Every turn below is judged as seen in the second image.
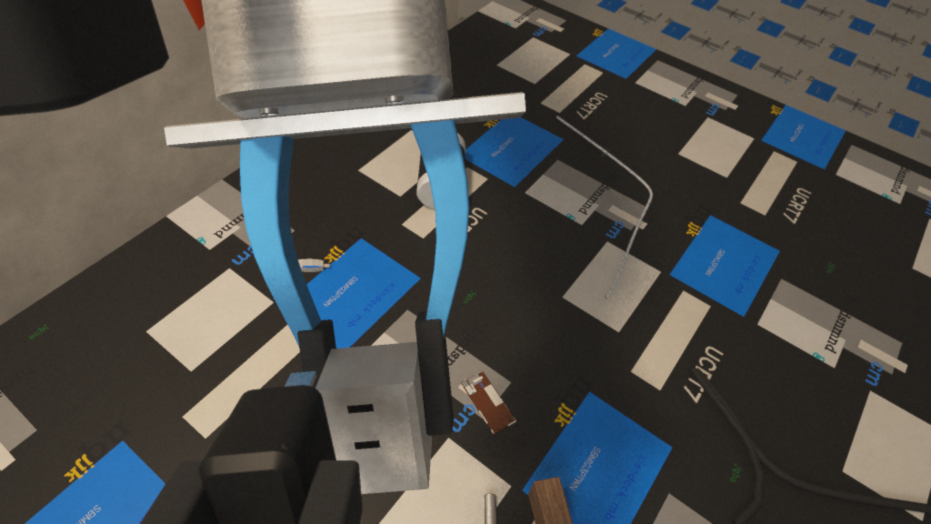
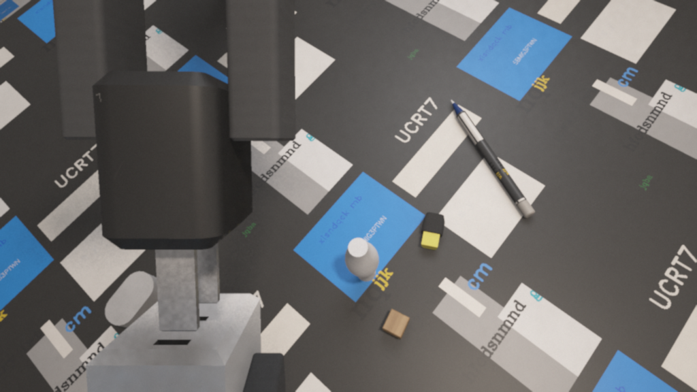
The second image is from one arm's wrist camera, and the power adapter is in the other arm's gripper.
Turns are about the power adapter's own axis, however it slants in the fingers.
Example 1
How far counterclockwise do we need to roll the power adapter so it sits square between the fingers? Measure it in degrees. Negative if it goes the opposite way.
-6

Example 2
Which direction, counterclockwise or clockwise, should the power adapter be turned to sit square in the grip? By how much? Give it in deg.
Clockwise, 6 degrees
